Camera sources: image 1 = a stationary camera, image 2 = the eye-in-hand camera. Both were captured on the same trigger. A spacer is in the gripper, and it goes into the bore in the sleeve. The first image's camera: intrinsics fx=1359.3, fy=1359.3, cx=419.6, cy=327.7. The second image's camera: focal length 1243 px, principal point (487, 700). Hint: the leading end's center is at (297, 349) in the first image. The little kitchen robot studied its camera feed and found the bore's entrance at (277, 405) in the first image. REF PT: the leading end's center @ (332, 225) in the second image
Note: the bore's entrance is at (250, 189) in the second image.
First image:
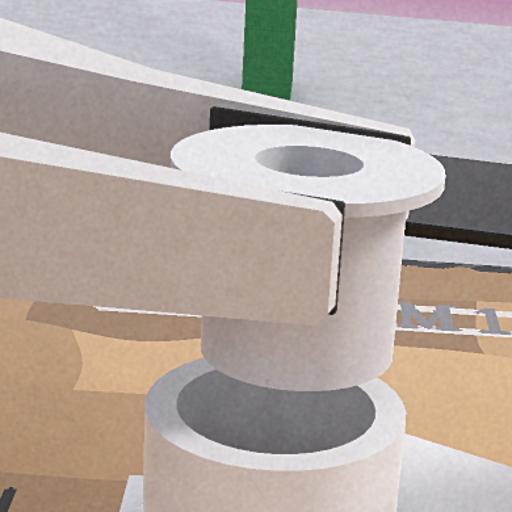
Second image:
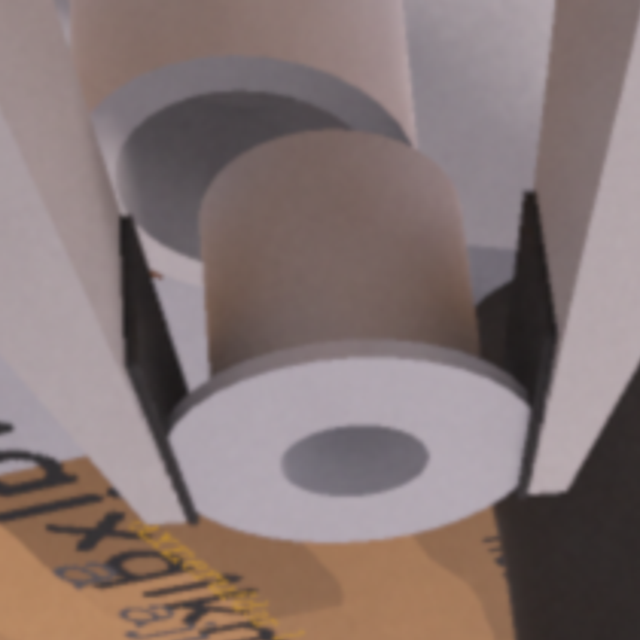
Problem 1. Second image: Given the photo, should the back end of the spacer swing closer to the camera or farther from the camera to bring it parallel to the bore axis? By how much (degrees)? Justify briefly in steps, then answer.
Leading end at (332, 225)
30 mm back along its center line: (354, 455)
If it were straight, that would be at (350, 456)
The difference has a component of 0.9 px closer to the camera
At about 4.37 px/mm, that's 0.9 / 4.37 = 0.2 mm
Its back end leans asin(0.2 / 30) = 0° that way
Final answer: 0 degrees
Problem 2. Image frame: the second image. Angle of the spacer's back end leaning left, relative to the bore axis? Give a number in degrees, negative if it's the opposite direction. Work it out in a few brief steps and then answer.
Leading end at (332, 225)
30 mm back along its center line: (354, 455)
If it were straight, that would be at (350, 456)
The difference has a component of 3.6 px right
At about 9.15 px/mm, that's 3.6 / 9.15 = 0.4 mm
Its back end leans asin(0.4 / 30) = 1° that way, so its leading end points left
Final answer: -1
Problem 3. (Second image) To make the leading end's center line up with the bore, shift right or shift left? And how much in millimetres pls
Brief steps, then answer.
Leading end at (332, 225), bore at (250, 189)
Gap along the axis ≈ 5.6 mm
Pushed straight in, it lands at (329, 184)
Its miss has a component of 79.0 px right
Scale that way ≈ 8.59 px/mm
Offset = 79.0 / 8.59 = 9.2 mm
Final answer: Left, 9.2 mm
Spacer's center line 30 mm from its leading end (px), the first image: (309, 166)
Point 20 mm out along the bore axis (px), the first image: (284, 285)
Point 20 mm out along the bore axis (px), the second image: (259, 337)
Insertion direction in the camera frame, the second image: [-0.10, -0.95, 0.28]
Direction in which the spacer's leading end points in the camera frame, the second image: [-0.12, -0.95, 0.29]
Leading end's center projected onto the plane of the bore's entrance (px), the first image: (295, 381)
